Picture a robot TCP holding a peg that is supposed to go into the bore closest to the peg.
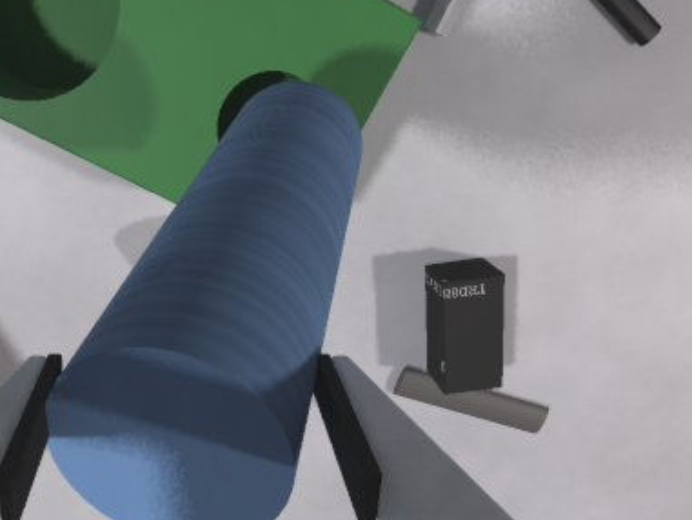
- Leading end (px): (295, 148)
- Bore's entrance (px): (270, 128)
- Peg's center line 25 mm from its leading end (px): (277, 188)
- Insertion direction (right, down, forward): [0.00, -0.37, 0.93]
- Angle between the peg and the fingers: 19°
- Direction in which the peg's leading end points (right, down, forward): [0.26, -0.54, 0.80]
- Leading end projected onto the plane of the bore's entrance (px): (275, 128)
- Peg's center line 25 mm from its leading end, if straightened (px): (311, 165)
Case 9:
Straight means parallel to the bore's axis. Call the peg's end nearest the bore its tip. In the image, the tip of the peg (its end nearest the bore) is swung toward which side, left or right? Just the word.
right
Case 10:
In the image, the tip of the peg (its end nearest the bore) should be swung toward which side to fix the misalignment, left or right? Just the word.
left
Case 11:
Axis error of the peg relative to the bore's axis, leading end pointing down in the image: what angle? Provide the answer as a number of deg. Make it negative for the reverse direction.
-12
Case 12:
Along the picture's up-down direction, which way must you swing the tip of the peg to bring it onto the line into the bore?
Downward
